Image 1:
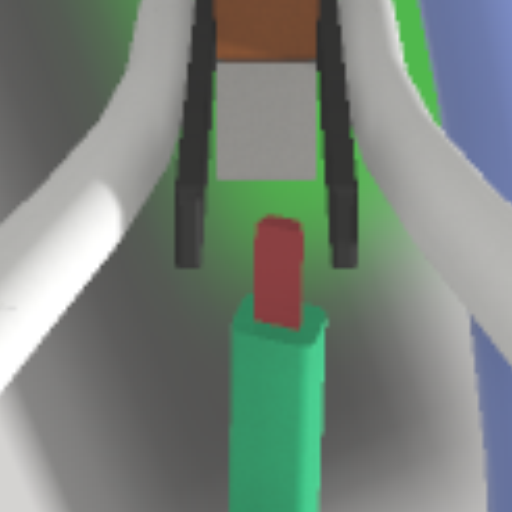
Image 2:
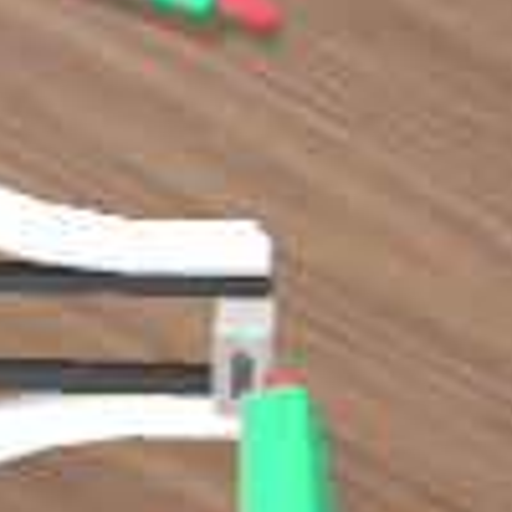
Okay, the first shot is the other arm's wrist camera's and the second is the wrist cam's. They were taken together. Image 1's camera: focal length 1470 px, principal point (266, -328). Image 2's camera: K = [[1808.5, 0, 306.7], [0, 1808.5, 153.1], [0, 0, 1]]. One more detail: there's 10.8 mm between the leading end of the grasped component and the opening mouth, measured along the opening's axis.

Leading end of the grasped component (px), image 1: (282, 222)
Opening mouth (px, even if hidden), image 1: (266, 164)
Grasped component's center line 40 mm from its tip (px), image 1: (274, 496)
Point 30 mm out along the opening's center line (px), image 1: (266, 389)
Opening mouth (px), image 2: (242, 374)
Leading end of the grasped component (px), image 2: (280, 389)
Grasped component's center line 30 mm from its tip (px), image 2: (286, 492)
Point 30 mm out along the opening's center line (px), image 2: (231, 464)
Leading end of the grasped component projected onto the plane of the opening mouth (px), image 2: (281, 360)
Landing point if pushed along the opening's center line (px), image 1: (282, 141)
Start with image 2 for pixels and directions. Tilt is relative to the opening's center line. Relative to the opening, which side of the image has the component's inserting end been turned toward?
Left
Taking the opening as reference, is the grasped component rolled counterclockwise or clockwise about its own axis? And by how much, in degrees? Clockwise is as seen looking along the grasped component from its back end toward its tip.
Counterclockwise, 17 degrees
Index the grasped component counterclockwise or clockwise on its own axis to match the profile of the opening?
Clockwise
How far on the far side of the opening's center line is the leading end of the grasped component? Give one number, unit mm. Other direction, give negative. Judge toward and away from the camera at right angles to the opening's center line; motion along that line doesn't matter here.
-2
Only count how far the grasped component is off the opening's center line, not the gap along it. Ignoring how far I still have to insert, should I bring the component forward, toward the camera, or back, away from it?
I should bring it back.
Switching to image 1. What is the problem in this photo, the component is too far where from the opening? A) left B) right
B
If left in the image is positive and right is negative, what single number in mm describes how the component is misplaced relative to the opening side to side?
-2 mm
